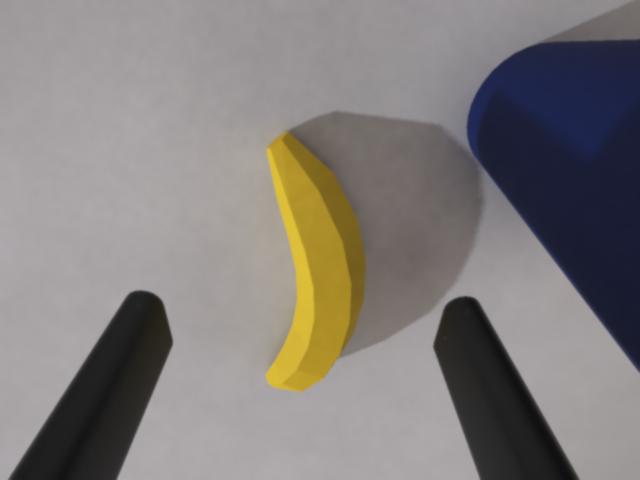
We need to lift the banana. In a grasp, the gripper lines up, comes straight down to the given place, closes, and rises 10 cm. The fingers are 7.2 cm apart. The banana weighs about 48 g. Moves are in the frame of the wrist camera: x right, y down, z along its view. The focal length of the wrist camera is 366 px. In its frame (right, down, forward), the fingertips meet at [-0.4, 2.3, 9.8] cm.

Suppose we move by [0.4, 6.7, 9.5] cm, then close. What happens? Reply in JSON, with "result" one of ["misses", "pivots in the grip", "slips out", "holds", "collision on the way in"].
{"result": "misses"}

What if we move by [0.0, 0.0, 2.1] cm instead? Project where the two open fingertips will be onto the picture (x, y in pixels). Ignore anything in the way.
[195, 308] and [417, 311]

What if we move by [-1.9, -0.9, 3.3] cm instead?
[153, 277] and [355, 281]

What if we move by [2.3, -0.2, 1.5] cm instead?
[265, 306] and [497, 310]
